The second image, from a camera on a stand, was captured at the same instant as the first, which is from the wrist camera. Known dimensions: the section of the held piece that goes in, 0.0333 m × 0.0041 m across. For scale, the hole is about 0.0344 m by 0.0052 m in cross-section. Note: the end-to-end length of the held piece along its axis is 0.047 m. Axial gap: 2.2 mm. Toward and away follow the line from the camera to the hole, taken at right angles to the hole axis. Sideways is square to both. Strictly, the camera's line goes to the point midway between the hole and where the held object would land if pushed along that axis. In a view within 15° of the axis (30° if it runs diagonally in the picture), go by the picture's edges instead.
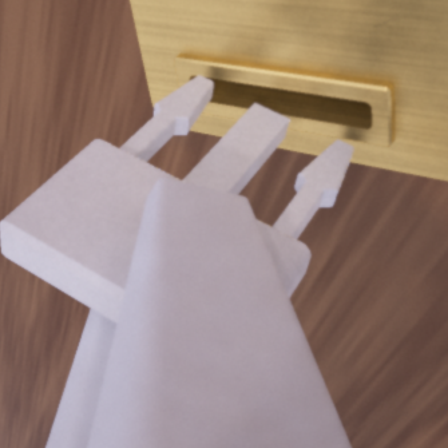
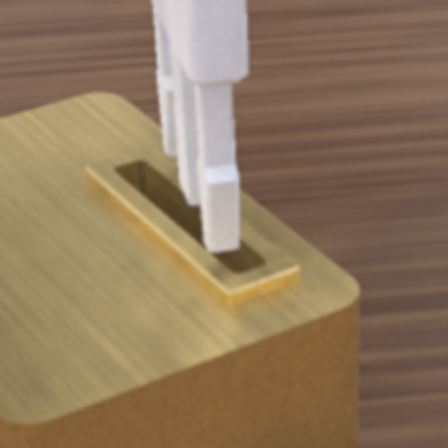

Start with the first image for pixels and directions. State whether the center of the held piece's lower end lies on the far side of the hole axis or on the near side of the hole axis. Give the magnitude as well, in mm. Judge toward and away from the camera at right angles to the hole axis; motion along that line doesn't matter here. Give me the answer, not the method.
far side, 1.7 mm

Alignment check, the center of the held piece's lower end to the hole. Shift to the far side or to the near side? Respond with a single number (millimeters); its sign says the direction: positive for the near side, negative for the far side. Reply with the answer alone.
+1.7

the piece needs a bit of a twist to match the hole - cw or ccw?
ccw

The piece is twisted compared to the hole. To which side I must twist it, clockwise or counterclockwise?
Counterclockwise

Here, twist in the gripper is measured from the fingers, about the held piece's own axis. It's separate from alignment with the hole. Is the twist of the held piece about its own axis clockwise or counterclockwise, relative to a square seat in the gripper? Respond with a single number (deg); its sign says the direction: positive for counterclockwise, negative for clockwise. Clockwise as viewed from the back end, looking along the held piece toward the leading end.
+18

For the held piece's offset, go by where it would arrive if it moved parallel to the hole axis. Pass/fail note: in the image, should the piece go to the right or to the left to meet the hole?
To the left

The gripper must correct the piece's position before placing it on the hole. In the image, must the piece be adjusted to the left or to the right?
To the left
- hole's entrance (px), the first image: x=275, y=101
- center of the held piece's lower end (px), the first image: x=271, y=118
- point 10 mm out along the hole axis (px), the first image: x=248, y=131
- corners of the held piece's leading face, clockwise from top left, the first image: x=197, y=74, x=354, y=147, x=348, y=165, x=194, y=92
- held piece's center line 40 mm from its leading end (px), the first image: x=138, y=270
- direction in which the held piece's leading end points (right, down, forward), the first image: [0.50, -0.53, 0.69]
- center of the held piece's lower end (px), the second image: x=199, y=194
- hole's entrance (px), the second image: x=186, y=213
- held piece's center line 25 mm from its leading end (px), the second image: x=188, y=19
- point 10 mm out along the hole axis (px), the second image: x=182, y=147
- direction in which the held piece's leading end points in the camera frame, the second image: [0.02, 0.77, 0.64]
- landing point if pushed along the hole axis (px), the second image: x=200, y=208
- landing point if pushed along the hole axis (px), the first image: x=276, y=112
